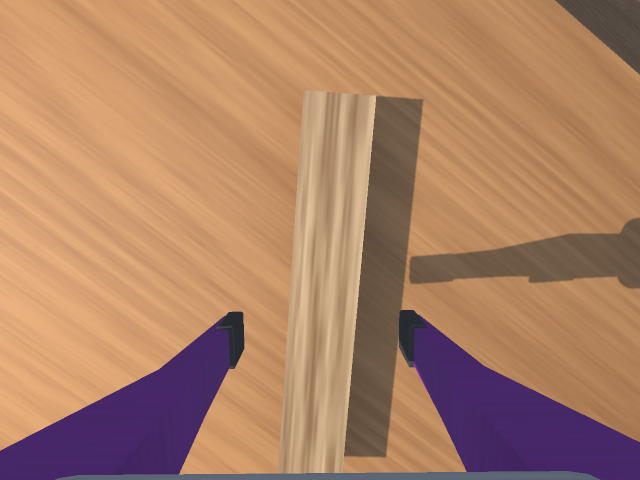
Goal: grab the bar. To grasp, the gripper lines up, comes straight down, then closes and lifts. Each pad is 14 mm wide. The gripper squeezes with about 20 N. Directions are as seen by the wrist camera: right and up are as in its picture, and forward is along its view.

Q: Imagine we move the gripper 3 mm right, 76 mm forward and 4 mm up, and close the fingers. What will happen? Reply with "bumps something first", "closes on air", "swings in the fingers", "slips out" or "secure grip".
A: secure grip

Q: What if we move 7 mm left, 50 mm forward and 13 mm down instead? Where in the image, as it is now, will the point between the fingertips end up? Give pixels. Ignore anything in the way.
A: (308, 331)

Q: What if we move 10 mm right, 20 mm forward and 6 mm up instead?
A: (343, 305)
